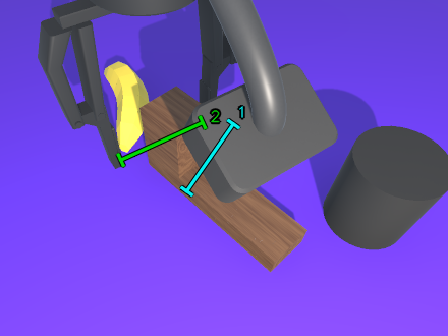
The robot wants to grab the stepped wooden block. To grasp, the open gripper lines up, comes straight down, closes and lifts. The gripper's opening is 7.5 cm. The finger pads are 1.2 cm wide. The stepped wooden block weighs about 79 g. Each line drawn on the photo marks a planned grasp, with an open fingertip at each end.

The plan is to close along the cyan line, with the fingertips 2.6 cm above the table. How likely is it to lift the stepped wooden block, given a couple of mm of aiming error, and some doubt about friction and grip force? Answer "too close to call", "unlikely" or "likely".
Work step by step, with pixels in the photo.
Open fingertips: (186, 191) and (233, 124)
Way in: clear.
The fingers overlap it by 3.4 cm from their tips.
They meet a corner or a slope.
That's too steep for friction to hold.
Answer: unlikely
